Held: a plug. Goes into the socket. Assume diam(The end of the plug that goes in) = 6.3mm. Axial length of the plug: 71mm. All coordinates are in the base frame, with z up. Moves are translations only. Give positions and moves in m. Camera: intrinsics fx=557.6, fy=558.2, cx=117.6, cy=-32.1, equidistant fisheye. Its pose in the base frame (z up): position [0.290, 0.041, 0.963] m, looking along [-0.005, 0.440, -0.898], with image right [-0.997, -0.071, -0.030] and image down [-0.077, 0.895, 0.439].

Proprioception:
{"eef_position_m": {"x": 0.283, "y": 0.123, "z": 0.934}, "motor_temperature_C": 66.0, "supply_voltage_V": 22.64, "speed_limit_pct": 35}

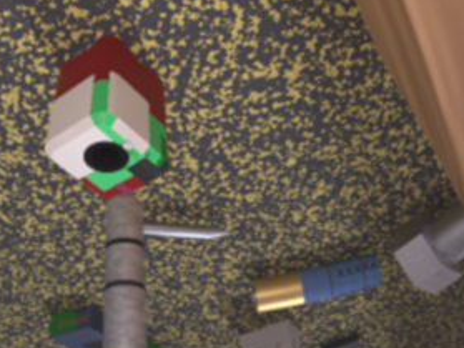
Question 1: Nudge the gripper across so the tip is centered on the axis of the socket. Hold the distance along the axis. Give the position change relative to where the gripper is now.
{"x": 0.003, "y": 0.016, "z": 0.000}
